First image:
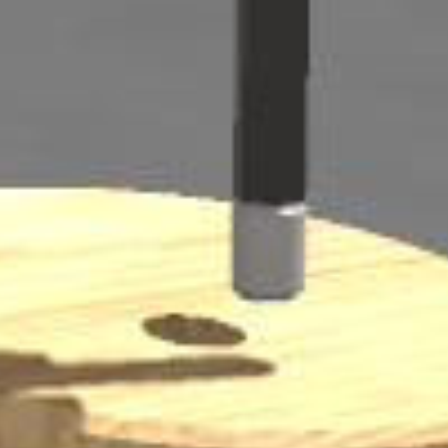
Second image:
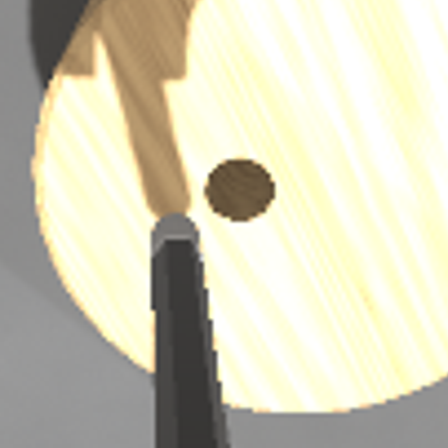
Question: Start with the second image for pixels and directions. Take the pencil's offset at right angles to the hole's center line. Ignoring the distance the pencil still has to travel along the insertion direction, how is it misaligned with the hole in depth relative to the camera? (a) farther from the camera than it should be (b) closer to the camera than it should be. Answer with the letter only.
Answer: a

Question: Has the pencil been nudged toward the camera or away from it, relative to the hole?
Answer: Away from it

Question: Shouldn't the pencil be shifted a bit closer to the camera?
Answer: Yes

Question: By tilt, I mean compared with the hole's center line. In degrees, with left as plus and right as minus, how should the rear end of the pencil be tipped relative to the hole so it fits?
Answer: +5°

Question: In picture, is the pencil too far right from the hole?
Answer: No

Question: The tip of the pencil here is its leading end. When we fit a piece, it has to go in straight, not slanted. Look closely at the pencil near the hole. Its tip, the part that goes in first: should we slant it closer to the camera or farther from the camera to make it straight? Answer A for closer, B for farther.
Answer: A

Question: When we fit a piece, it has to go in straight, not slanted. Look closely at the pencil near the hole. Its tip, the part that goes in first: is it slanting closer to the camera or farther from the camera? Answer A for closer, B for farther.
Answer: B
